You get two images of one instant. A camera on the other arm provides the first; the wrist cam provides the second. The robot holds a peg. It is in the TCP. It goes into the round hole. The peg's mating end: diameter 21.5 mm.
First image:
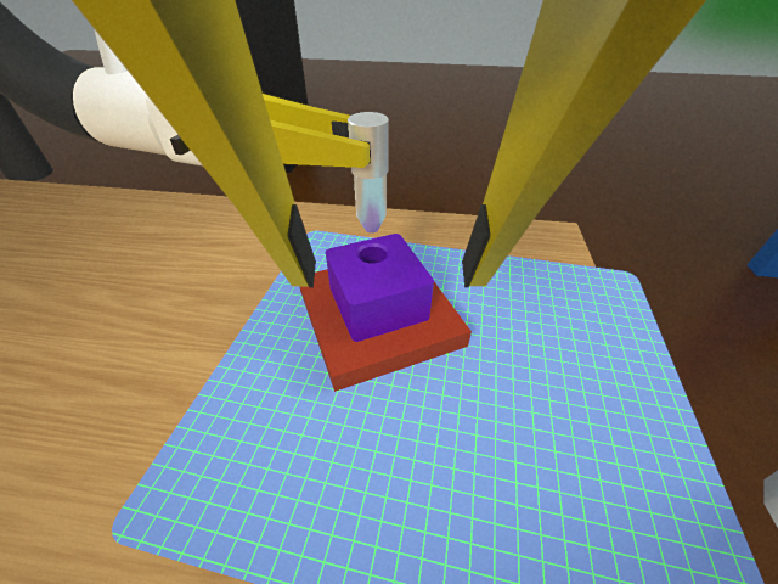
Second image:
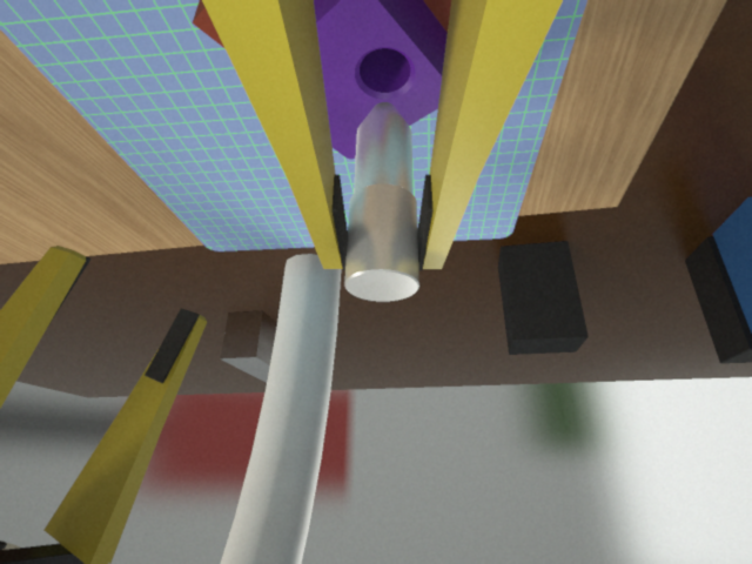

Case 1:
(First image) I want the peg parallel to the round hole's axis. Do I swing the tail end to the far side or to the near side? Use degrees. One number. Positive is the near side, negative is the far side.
-0.4
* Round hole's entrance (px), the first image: [372, 252]
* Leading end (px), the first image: [371, 229]
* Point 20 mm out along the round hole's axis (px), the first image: [372, 231]
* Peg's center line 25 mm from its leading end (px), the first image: [370, 198]
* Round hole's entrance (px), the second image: [385, 74]
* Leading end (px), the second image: [384, 111]
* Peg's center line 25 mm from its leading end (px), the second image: [384, 159]
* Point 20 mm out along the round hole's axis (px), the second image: [384, 108]
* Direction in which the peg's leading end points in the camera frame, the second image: [0.01, -0.90, 0.44]
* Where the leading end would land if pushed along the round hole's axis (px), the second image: [385, 74]
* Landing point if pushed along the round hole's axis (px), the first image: [372, 252]
